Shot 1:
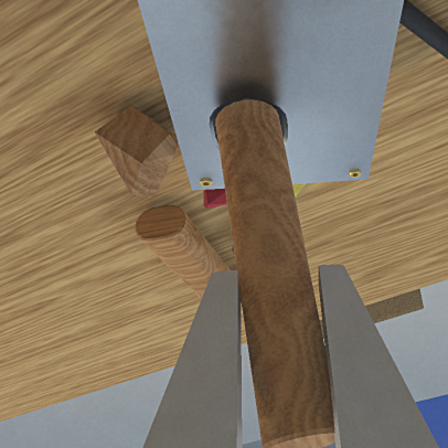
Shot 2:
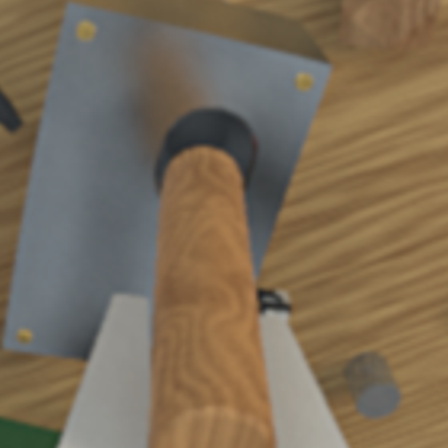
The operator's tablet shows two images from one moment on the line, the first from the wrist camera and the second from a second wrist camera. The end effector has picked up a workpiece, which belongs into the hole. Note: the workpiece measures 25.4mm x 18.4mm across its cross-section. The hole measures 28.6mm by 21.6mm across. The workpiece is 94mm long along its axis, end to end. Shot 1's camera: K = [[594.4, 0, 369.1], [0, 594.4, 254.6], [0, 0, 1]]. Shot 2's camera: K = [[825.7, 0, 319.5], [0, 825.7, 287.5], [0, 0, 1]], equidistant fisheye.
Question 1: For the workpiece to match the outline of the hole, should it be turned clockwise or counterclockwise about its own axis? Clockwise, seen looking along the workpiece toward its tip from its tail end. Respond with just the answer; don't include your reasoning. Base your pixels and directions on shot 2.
clockwise
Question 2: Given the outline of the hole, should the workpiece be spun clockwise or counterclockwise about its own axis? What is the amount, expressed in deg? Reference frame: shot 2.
4° clockwise
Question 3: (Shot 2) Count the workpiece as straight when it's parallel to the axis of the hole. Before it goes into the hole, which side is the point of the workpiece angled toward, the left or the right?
It's angled toward the right.
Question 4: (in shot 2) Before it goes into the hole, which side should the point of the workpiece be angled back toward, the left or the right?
It should be angled back toward the left.
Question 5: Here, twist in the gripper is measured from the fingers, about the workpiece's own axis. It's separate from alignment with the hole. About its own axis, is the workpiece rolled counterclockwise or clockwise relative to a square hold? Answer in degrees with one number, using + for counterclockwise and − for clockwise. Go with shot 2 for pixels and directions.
4
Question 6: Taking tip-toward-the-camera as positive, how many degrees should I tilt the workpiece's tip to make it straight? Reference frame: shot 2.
2 degrees
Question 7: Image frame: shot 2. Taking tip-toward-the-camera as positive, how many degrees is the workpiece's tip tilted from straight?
-2 degrees
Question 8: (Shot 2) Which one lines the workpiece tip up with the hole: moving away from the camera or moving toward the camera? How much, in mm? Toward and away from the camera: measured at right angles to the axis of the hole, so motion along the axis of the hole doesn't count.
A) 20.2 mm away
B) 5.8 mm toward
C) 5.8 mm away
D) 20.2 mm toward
B
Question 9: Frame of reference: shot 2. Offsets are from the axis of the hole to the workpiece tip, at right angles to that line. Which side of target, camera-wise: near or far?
Far.
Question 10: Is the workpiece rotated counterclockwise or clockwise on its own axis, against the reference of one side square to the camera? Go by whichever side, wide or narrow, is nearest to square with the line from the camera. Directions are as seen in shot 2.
clockwise
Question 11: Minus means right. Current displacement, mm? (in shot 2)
2.8 mm
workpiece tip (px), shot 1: [248, 126]
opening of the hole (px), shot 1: [249, 130]
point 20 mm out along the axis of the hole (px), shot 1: [253, 185]
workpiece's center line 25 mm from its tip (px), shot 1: [261, 196]
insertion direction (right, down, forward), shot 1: [-0.15, -0.90, 0.42]
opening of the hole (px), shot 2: [205, 164]
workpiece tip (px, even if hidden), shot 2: [199, 193]
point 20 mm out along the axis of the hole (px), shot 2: [213, 203]
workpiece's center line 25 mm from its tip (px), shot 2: [201, 244]
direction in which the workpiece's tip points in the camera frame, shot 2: [-0.14, -0.54, 0.83]
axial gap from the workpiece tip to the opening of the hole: 3.2 mm
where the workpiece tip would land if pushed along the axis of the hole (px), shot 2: [198, 188]
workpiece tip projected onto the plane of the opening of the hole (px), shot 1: [248, 117]
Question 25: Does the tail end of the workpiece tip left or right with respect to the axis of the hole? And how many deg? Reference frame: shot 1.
4° right
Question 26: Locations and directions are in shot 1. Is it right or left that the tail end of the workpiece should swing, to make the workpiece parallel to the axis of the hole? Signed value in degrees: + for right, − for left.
-4
